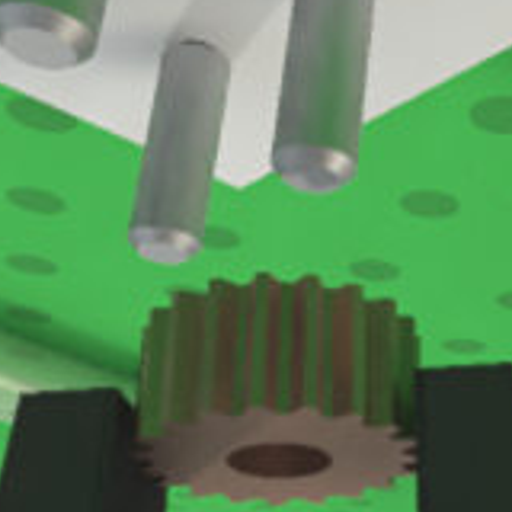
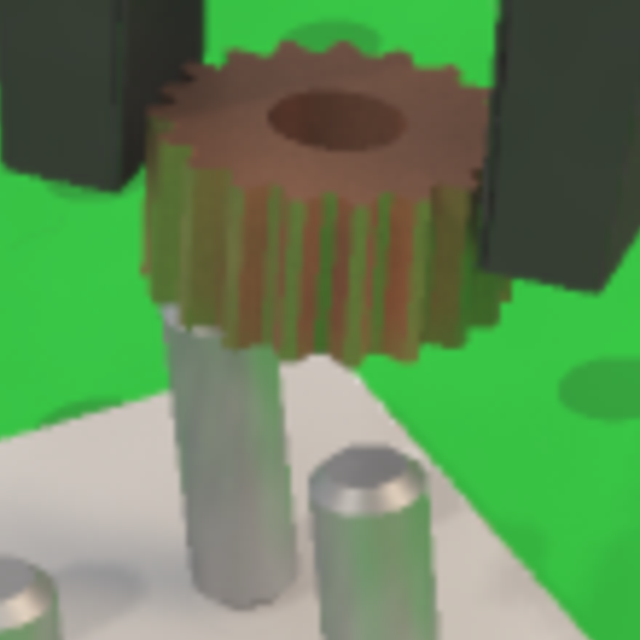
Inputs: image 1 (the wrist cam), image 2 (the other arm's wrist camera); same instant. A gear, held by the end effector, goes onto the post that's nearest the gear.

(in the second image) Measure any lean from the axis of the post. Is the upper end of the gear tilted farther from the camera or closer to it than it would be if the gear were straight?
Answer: farther

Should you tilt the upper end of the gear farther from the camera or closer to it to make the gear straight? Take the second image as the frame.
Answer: closer

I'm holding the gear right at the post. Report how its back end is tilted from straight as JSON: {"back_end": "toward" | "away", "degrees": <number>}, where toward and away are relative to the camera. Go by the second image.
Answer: {"back_end": "away", "degrees": 2.8}

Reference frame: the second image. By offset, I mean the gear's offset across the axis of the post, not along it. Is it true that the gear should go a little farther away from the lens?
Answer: Yes

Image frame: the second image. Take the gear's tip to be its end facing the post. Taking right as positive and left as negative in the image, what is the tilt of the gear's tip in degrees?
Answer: -7.8°

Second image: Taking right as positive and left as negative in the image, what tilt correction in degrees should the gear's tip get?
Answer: 7.8°

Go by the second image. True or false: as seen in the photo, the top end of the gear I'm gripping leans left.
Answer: False

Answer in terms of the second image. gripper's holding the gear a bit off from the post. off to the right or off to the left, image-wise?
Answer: to the left

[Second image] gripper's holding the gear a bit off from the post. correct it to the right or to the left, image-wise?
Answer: to the right

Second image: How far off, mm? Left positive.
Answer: 1.7 mm
